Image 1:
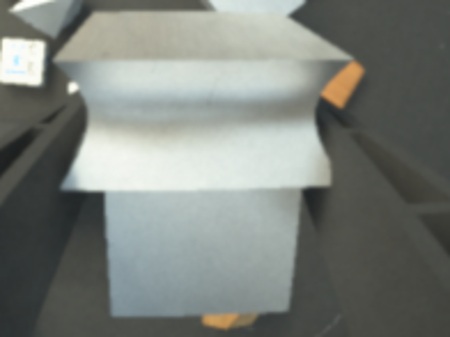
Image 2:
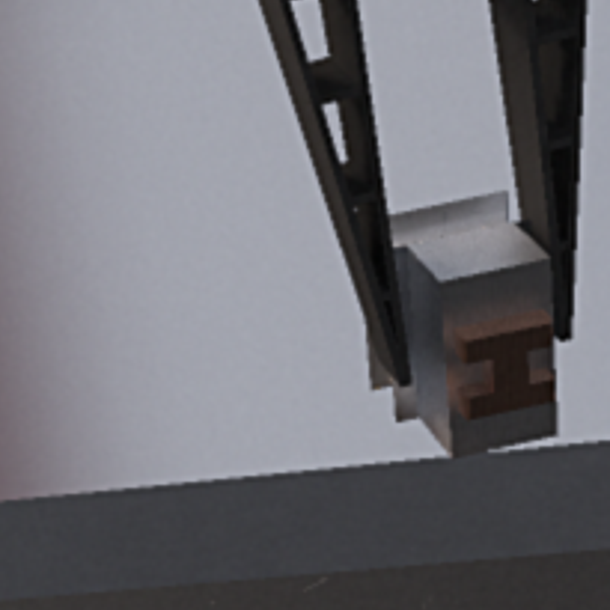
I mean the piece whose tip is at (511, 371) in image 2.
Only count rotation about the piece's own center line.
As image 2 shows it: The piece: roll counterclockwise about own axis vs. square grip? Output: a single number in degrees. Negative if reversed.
-4
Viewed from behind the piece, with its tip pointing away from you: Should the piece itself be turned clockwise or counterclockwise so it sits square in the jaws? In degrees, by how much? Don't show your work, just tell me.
4 degrees clockwise
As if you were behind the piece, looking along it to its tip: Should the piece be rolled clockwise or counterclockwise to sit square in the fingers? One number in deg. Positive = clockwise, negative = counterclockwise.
4
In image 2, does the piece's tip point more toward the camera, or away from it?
toward
